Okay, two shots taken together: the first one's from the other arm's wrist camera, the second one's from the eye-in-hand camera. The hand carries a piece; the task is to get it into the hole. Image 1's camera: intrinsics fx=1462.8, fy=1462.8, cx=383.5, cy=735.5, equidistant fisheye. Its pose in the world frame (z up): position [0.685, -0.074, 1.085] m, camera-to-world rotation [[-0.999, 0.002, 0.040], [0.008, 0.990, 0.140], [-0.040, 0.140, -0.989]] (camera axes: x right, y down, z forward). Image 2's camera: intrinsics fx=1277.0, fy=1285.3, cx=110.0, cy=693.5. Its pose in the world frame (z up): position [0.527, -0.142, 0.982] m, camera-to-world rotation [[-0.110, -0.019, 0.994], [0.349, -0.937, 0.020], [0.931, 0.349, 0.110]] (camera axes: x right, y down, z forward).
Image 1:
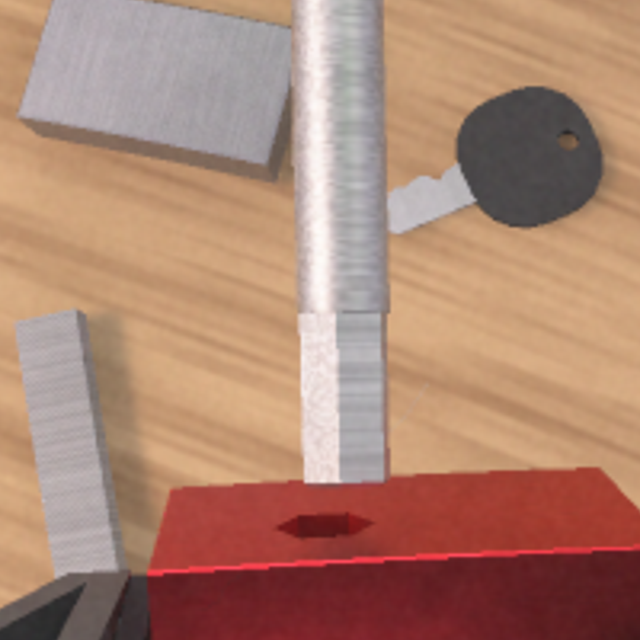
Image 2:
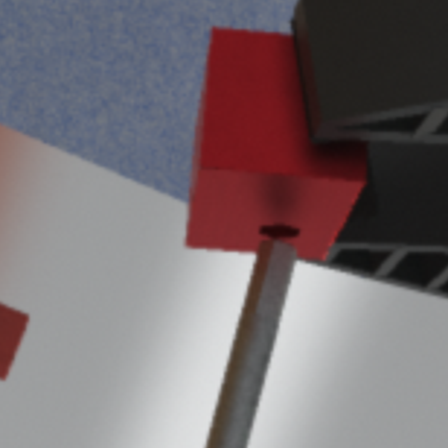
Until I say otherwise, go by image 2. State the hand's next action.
Swing the piece's tail end 9.6° to the right and 2.4° away from the viewer, pivoting on its tip. Roll it 18.6° clockwise, as seen from its tail end. Move the piece 0.1 cm away from the viewer. Then push it straight in.
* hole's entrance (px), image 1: [324, 525]
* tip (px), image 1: [347, 485]
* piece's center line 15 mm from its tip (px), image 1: [341, 227]
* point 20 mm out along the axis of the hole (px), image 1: [309, 180]
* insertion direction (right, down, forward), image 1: [0.03, 0.92, 0.40]
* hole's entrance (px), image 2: [279, 231]
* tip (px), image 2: [279, 245]
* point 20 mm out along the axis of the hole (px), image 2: [265, 386]
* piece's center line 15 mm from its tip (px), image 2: [249, 358]
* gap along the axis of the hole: 0.2 cm
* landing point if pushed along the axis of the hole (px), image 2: [281, 227]
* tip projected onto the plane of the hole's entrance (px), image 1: [349, 524]
